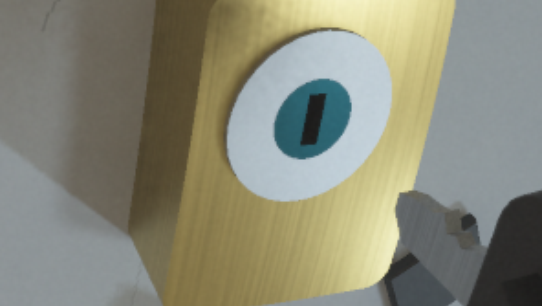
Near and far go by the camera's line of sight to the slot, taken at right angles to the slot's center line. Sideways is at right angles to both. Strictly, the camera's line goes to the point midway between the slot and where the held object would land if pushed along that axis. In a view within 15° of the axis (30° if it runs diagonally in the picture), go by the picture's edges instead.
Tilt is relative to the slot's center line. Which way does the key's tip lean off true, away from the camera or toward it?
Toward

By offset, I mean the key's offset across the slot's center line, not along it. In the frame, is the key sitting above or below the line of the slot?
Above

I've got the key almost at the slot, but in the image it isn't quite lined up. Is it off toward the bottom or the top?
top

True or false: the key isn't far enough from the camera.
True

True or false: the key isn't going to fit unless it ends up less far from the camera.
False

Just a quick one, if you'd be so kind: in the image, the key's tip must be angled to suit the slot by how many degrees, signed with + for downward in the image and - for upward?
-2°
